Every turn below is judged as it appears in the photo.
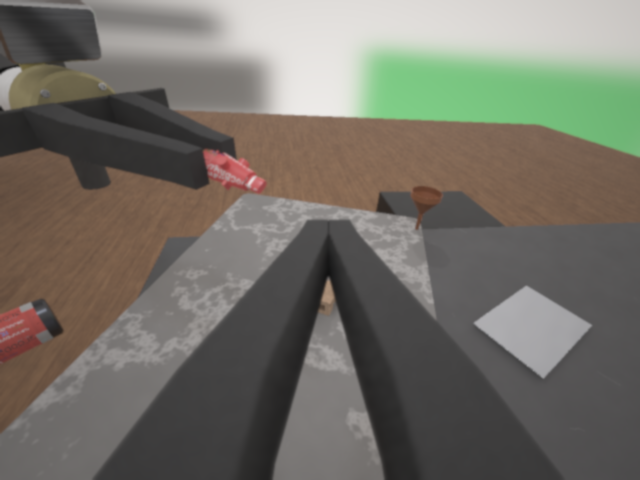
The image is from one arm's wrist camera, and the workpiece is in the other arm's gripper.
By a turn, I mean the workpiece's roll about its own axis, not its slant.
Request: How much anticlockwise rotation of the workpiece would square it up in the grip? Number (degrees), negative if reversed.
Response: -31
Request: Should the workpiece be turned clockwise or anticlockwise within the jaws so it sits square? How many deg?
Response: 31° clockwise
